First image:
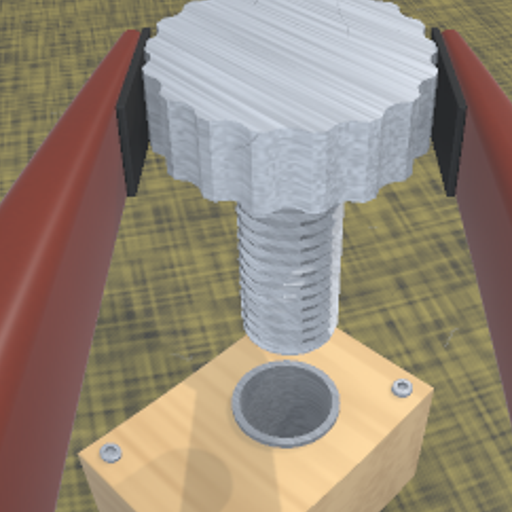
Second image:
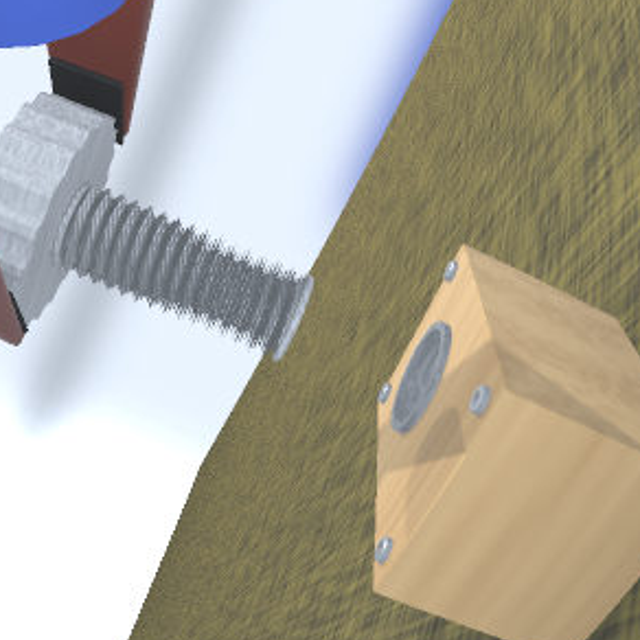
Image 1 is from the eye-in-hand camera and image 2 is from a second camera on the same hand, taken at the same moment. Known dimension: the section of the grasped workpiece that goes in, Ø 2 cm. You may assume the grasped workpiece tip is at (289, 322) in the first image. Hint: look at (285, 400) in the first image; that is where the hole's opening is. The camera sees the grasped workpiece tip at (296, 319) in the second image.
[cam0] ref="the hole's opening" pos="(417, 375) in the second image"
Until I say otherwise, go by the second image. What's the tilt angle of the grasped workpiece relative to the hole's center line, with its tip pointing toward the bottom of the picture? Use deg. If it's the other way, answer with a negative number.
0

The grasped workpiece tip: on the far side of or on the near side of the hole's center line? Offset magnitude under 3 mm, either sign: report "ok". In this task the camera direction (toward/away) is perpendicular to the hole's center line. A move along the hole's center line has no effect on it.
ok

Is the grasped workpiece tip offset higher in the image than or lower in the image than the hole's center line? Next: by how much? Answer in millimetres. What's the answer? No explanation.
1 mm higher
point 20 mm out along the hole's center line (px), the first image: (285, 348)
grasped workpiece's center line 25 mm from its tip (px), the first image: (289, 236)
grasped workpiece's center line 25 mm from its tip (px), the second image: (185, 272)
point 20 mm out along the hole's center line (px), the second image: (331, 337)
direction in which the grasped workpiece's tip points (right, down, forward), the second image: [0.92, 0.40, -0.05]
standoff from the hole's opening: 28 mm
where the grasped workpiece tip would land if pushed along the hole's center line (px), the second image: (417, 372)
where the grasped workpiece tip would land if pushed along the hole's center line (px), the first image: (289, 398)

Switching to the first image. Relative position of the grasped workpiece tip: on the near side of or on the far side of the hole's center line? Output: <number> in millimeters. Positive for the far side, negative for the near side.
+1
